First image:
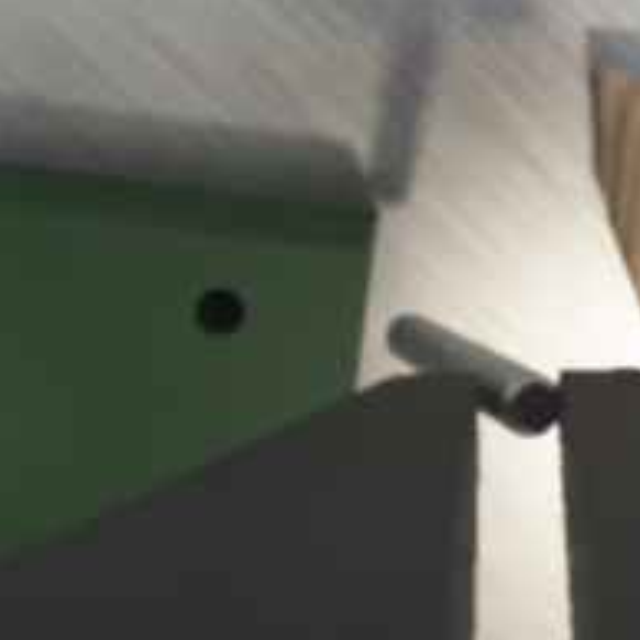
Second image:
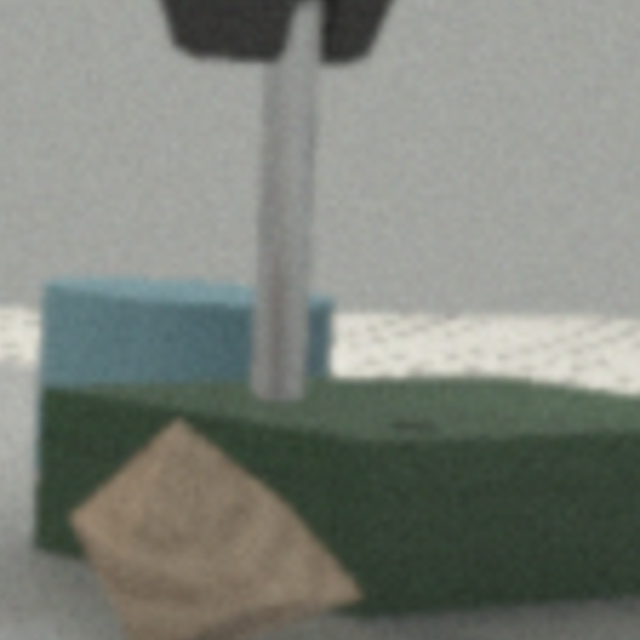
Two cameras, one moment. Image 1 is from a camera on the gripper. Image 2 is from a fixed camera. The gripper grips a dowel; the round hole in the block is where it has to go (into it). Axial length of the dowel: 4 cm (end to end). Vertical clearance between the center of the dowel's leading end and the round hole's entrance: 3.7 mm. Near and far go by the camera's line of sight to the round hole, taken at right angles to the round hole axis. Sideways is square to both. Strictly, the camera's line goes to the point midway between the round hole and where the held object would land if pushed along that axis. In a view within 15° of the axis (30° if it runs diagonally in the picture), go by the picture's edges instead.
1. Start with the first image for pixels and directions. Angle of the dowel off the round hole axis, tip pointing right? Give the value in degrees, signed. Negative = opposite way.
-12
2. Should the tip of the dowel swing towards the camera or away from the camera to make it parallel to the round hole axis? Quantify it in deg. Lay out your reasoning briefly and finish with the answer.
Tip at (407, 336)
30 mm back along its center line: (493, 384)
If it were straight, that would be at (380, 469)
The difference has a component of 108.8 px towards the camera
At about 11.55 px/mm, that's 108.8 / 11.55 = 9.4 mm
Its rear end leans asin(9.4 / 30) = 18° that way, so its tip points away from the camera
=> 18° towards
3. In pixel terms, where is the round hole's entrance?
(219, 311)
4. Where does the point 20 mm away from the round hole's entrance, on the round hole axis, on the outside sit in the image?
(172, 387)
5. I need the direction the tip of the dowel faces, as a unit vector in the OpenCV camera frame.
[-0.36, 0.05, 0.93]
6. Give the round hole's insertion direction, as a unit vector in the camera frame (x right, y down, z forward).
[-0.05, -0.17, 0.98]
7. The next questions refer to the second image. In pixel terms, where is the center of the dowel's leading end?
(278, 395)
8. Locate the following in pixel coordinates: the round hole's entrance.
(414, 427)
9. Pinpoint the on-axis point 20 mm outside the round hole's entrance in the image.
(428, 222)
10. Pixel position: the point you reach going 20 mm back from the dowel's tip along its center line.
(286, 202)
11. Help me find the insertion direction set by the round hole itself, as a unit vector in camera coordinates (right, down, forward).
[-0.06, 0.99, 0.11]
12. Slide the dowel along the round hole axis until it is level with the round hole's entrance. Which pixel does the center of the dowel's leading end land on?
(275, 434)
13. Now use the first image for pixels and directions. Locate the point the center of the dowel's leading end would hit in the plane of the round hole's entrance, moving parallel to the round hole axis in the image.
(410, 323)
